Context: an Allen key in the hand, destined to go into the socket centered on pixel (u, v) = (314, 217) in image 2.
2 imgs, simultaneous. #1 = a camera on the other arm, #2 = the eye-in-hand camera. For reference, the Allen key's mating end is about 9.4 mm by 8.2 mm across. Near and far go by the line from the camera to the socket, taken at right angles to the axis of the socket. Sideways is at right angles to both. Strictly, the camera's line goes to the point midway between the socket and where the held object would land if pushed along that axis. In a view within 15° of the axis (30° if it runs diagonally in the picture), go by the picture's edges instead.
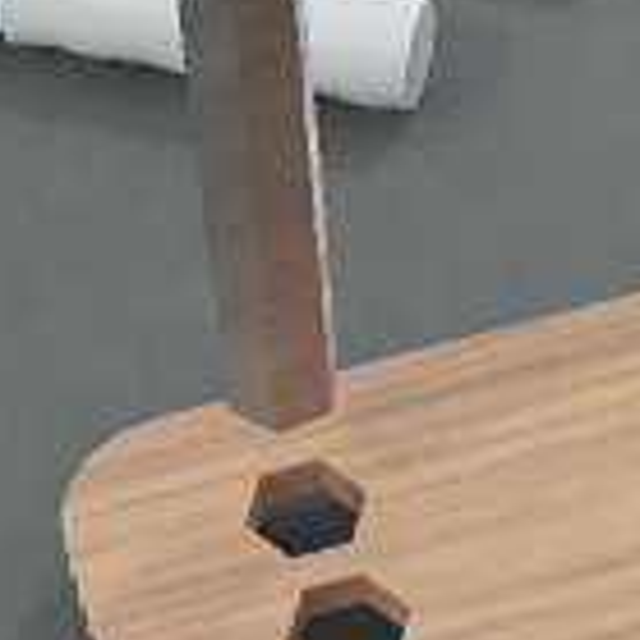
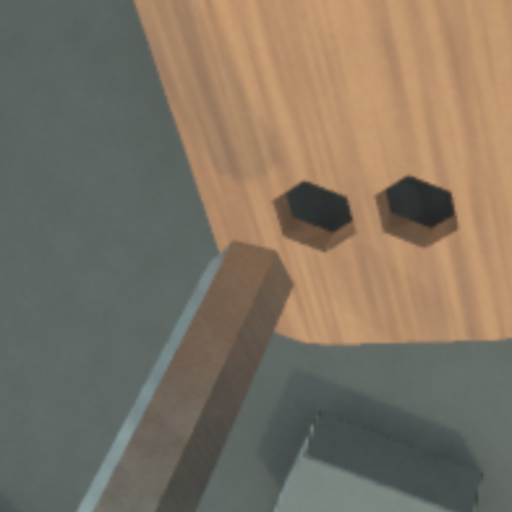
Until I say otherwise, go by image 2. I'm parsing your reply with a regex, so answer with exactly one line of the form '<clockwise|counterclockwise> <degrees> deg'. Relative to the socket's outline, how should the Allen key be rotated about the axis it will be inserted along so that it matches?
clockwise 9 deg
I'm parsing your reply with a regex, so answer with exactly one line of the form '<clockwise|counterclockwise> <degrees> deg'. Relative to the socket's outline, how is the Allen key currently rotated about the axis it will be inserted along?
counterclockwise 9 deg
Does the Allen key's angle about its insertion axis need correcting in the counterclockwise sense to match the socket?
No.
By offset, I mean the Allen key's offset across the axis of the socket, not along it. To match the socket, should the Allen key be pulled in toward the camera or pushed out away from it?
Pulled in
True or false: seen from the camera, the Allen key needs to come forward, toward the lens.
True
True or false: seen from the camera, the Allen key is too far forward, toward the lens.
False
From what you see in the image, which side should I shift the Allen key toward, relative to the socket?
The right
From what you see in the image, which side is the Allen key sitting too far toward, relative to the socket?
The left
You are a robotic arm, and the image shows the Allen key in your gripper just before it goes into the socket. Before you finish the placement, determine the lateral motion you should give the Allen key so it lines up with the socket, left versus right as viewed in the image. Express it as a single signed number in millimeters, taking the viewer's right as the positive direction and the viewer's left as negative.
+4 mm
